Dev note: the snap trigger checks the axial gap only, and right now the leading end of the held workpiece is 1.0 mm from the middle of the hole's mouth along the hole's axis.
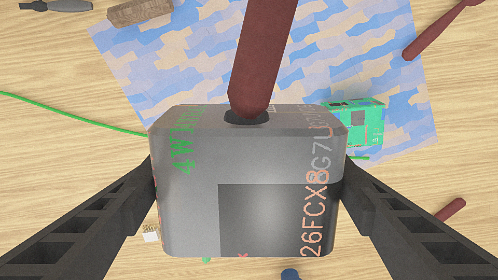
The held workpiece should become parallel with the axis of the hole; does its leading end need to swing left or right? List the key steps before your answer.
Leading end at (243, 113)
20 mm back along its center line: (262, 36)
If it were straight, that would be at (242, 34)
The difference has a component of 20.3 px right
At about 4.09 px/mm, that's 20.3 / 4.09 = 5.0 mm
Its tail end leans asin(5.0 / 20) = 14° that way, so its leading end points left
Final answer: Right

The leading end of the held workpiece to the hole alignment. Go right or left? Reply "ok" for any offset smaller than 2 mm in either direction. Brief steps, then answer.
Leading end at (243, 113), hole at (246, 115)
Gap along the axis ≈ 1.0 mm
Pushed straight in, it lands at (243, 117)
Its miss has a component of 3.4 px left
Scale that way ≈ 3.67 px/mm
Offset = 3.4 / 3.67 = 0.9 mm
Final answer: ok

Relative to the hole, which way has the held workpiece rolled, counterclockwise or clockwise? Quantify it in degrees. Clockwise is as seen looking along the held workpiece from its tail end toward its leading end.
Counterclockwise, 23°
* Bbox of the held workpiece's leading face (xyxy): [231, 108, 255, 119]
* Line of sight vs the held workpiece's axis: 76°
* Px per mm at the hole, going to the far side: 1.0
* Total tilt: 14°
